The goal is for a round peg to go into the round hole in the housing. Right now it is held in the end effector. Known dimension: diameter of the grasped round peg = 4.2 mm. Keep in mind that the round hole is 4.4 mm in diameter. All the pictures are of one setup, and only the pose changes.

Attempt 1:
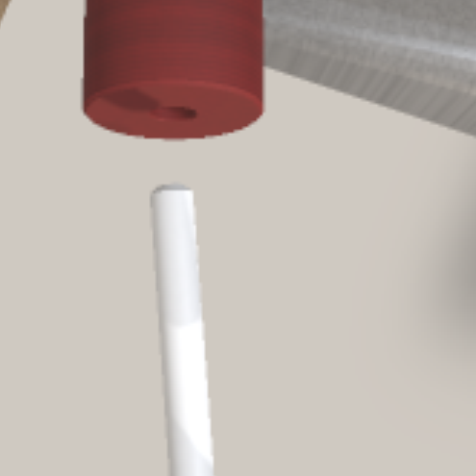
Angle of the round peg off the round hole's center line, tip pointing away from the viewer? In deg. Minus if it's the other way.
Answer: -4

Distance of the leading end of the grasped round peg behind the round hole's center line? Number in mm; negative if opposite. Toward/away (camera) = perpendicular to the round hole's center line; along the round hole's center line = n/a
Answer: 2

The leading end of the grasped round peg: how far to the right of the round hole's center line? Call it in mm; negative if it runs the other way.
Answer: 0

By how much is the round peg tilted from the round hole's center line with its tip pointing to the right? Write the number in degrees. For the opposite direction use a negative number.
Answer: -4

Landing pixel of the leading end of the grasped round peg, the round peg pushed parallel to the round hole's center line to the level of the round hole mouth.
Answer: [171, 120]

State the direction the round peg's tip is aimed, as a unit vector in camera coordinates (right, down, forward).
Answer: [-0.07, -0.98, 0.16]

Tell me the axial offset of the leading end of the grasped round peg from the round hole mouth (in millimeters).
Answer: 7 mm

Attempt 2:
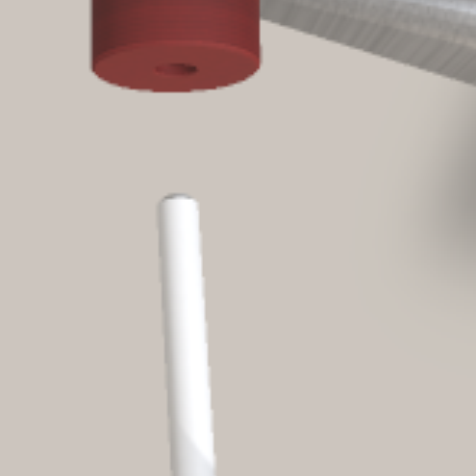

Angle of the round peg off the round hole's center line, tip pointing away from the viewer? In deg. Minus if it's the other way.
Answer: 8

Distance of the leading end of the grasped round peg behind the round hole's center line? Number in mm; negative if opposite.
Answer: 0

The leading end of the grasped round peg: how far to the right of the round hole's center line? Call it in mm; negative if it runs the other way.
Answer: 0

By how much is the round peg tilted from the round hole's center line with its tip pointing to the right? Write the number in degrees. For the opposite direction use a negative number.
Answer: -3

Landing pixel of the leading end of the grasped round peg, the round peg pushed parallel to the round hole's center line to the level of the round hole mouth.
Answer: [175, 70]

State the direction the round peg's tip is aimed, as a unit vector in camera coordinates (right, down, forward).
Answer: [-0.05, -0.96, 0.29]

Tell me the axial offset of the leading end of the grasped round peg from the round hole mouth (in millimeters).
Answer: 13 mm

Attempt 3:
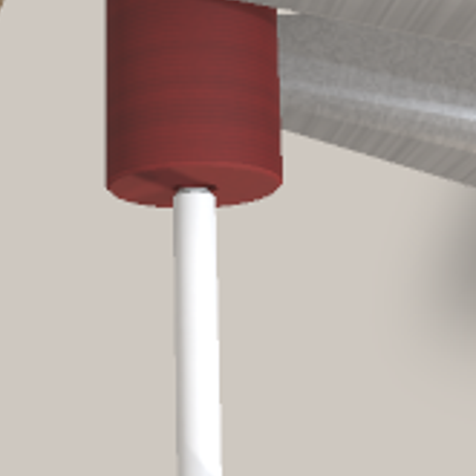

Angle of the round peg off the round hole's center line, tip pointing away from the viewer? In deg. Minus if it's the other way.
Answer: 0

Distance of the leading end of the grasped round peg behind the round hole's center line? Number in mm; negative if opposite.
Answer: 0

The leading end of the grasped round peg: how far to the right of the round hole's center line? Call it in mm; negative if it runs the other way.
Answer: 0

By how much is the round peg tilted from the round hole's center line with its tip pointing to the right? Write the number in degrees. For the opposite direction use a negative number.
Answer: 0

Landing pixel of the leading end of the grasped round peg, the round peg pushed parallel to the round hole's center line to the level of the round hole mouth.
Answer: [193, 188]

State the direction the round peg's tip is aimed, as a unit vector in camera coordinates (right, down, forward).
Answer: [-0.01, -0.97, 0.22]

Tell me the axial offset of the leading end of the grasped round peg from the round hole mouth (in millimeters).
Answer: 0 mm

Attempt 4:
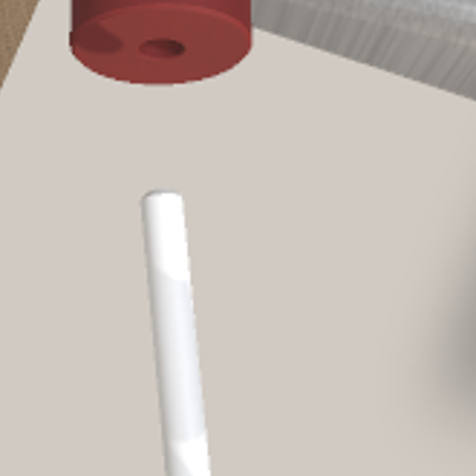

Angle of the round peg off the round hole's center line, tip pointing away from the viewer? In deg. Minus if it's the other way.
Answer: -4

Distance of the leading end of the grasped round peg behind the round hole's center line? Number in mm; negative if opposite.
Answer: 7

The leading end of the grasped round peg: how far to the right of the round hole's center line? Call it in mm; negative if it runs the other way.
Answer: 0

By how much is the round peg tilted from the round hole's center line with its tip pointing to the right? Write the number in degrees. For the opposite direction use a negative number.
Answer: -5

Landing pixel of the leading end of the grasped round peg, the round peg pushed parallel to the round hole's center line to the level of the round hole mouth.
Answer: [158, 79]

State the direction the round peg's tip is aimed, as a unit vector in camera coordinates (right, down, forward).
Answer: [-0.09, -0.97, 0.22]

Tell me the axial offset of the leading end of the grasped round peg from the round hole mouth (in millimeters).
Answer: 12 mm

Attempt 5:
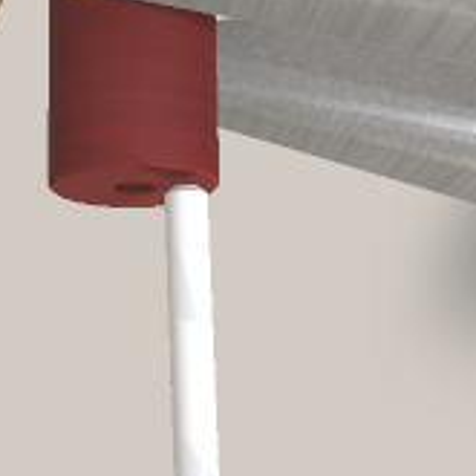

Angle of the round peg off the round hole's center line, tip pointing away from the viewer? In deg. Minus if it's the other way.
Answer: -2

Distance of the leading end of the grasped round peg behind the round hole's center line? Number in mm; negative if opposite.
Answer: -5

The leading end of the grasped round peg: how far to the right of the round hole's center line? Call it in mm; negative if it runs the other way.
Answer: 5

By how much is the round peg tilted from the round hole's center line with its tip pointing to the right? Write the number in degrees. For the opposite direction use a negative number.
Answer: -1

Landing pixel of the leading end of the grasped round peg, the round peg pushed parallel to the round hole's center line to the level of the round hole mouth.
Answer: [185, 175]

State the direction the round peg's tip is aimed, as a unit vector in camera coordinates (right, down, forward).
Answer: [-0.03, -0.98, 0.18]

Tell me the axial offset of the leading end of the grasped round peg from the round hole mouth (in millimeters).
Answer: 1 mm

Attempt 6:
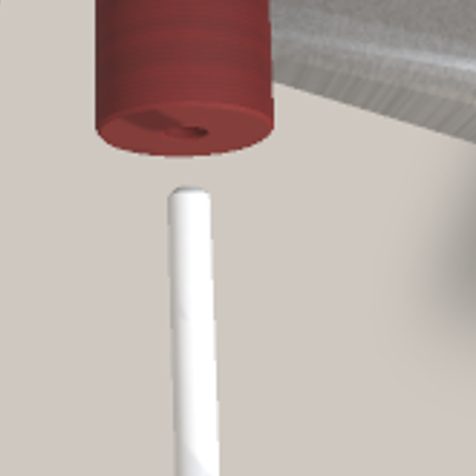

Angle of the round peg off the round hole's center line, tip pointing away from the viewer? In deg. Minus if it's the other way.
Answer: -1

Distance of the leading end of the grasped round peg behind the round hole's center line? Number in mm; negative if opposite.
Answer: 1

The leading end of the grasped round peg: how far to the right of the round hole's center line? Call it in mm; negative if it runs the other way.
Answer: 0

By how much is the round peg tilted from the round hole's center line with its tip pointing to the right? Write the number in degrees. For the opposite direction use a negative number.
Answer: -1

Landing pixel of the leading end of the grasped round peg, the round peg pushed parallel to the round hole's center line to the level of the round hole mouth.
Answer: [187, 136]

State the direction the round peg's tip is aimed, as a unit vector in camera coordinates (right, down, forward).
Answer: [-0.02, -0.98, 0.21]

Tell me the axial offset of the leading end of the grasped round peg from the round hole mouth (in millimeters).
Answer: 5 mm

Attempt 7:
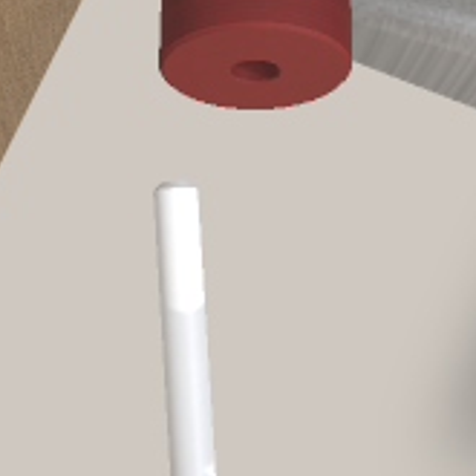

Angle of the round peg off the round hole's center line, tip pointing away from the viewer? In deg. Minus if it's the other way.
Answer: -14

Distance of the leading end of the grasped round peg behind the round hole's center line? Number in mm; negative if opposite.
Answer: 6

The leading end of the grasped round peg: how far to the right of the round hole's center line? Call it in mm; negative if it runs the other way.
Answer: -7

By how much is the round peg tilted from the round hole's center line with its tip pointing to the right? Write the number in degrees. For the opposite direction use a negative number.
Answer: -5

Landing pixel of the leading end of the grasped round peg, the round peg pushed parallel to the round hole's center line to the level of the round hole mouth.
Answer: [177, 99]

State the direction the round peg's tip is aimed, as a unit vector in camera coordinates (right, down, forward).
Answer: [-0.06, -0.99, 0.08]

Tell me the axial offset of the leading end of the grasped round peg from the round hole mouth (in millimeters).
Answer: 9 mm

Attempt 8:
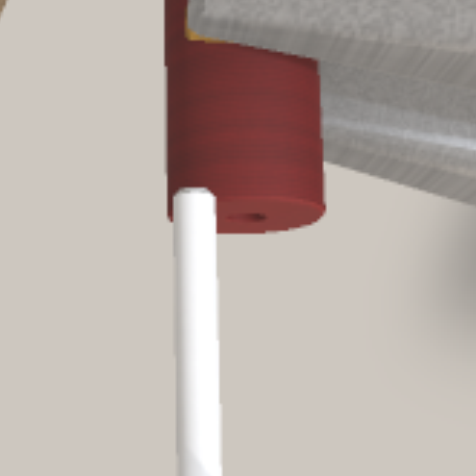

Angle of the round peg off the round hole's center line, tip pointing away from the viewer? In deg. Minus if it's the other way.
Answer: 0

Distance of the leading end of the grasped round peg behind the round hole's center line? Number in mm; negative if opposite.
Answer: -15

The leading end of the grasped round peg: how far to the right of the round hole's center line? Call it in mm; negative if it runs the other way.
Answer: -5

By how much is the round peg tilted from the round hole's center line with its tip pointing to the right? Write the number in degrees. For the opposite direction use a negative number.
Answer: 0

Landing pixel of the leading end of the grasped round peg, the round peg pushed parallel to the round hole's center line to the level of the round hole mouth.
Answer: [193, 186]

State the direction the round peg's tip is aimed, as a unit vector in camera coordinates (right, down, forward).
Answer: [-0.01, -0.97, 0.22]

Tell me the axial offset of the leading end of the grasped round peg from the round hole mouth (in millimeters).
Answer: 0 mm
